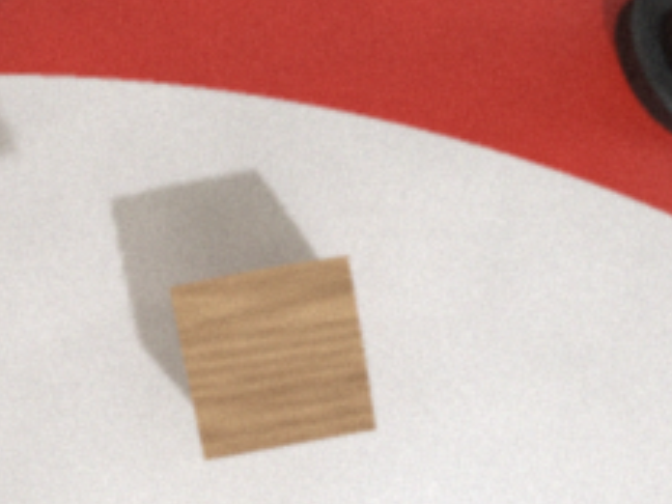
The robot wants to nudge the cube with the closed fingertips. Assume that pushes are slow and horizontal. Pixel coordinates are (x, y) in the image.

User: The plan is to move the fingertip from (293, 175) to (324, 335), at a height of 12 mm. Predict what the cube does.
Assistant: It slides, and turns clockwise by about 30° (seen from above).
